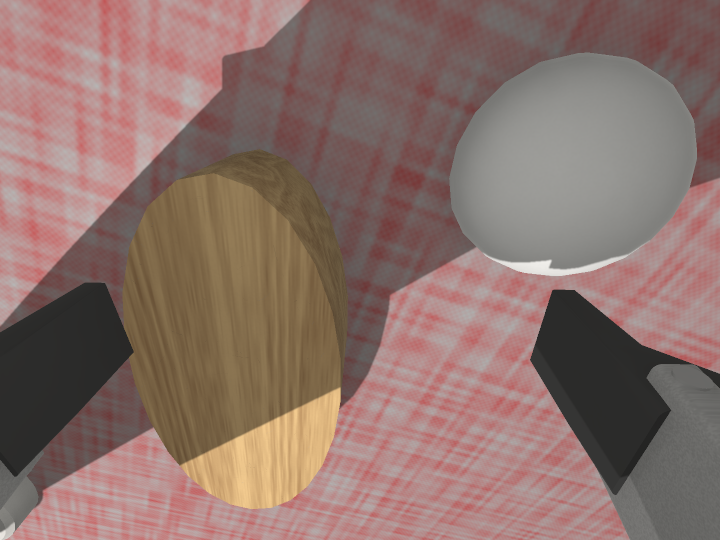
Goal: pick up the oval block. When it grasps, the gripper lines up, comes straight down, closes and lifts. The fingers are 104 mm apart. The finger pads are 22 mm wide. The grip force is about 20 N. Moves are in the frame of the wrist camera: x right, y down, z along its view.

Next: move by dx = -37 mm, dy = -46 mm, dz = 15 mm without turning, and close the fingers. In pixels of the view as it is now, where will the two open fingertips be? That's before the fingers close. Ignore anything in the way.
(30, 156) and (383, 158)

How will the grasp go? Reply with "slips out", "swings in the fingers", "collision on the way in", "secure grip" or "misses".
slips out

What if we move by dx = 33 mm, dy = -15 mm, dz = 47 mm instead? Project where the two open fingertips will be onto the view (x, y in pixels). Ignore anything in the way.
(291, 263) and (561, 266)
